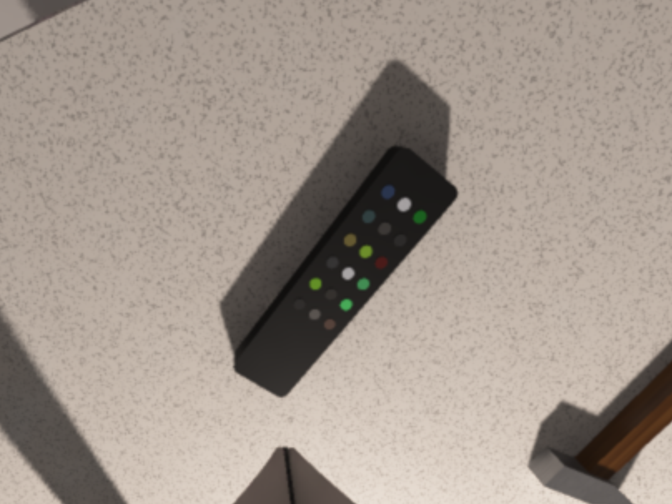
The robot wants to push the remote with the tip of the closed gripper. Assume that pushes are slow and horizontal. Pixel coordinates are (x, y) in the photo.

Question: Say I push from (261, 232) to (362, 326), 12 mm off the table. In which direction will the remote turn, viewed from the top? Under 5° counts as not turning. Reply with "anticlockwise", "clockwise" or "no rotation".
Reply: anticlockwise
